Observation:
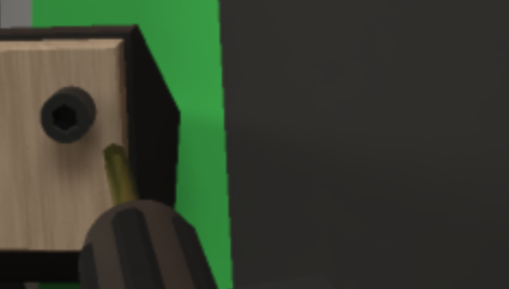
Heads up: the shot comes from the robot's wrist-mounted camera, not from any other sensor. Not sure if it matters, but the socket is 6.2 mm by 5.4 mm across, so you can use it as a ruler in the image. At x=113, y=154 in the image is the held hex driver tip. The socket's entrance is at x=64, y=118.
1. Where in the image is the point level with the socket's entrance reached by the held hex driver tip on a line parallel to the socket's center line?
x=115, y=151
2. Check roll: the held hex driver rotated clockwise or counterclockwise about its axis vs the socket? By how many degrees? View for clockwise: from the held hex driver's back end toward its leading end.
counterclockwise, 6°
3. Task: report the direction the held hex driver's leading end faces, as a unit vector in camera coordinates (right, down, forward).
[0.00, -0.38, 0.93]
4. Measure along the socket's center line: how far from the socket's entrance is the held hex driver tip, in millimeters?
2 mm
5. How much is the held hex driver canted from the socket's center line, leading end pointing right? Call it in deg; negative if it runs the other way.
-15
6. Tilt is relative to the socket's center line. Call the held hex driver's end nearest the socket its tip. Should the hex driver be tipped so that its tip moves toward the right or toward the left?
Its tip should move toward the right.
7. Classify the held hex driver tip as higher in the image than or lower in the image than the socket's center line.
lower
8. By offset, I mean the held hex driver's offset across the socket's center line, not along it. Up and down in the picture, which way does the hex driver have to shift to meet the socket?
Up
